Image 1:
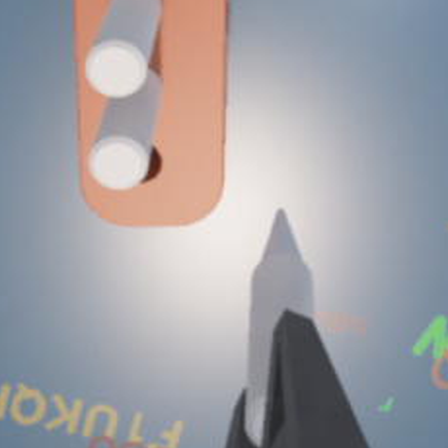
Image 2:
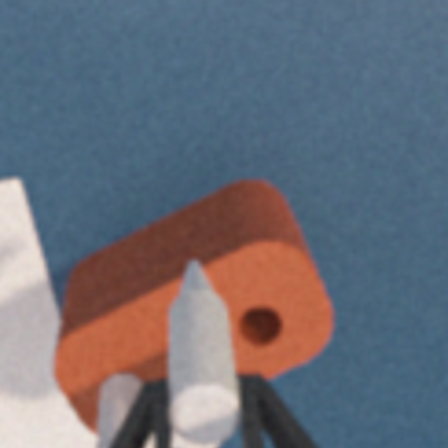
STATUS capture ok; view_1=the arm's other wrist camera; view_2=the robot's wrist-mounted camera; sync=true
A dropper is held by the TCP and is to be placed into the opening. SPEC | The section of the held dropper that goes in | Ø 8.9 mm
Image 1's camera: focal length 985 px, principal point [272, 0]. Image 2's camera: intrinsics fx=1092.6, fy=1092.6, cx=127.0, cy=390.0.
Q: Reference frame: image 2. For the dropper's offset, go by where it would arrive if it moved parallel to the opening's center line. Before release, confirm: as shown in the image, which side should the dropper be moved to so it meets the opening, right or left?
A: Right
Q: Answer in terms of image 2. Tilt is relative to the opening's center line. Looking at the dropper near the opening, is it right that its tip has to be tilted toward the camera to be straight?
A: No
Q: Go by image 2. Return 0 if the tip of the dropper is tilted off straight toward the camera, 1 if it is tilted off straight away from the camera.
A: 0
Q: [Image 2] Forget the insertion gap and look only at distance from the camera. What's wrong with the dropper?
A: Too close to the camera.
